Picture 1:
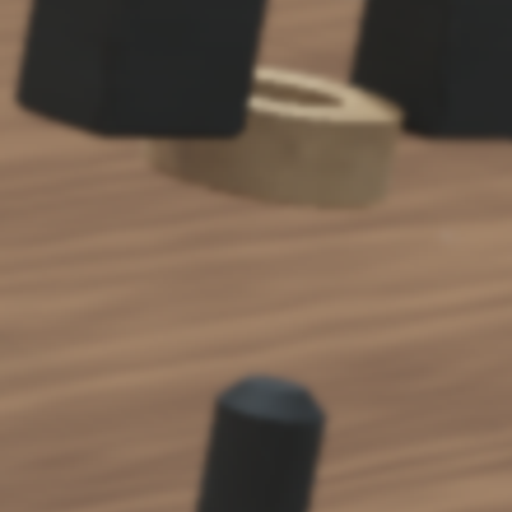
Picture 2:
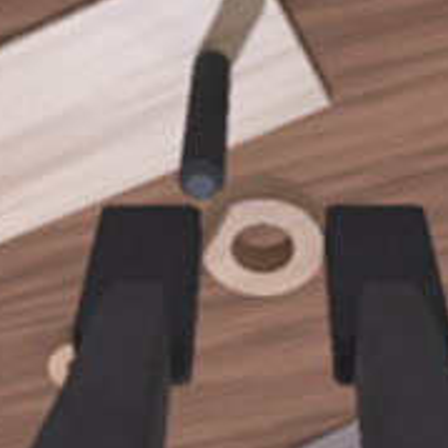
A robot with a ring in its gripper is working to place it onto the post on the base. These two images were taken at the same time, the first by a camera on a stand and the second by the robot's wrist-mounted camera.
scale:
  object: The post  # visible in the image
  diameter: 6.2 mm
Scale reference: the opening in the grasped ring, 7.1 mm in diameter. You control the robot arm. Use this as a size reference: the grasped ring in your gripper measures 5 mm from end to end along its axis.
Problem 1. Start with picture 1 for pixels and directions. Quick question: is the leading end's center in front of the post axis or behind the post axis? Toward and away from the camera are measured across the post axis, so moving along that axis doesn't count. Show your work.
Picture 1: leading end at [263, 180], post at [275, 383]
Picture 2: leading end at [262, 221], post at [200, 186]
Let g be the gap along the axis, d the offset away from picture 1's camera, and s the offset to the right in picture 1
s ≈ -2.7 mm
In picture 1 it looks 10.5 mm out along the axis: 0.98 g + 0.2 d = 10.5
In picture 2 it looks 7.4 mm across the axis (right is positive): -0.63 d - 0.77 s = 7.4
Solving: g = 12.4 mm, d = -8.4 mm
So: in front
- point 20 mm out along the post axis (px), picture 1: [342, 26]
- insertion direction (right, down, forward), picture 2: [0.00, -0.50, 0.87]
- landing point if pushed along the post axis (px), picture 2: [262, 160]
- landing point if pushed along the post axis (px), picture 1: [221, 405]
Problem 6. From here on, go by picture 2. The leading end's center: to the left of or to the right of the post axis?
right
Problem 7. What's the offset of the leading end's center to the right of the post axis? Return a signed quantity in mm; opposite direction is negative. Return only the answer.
7.6
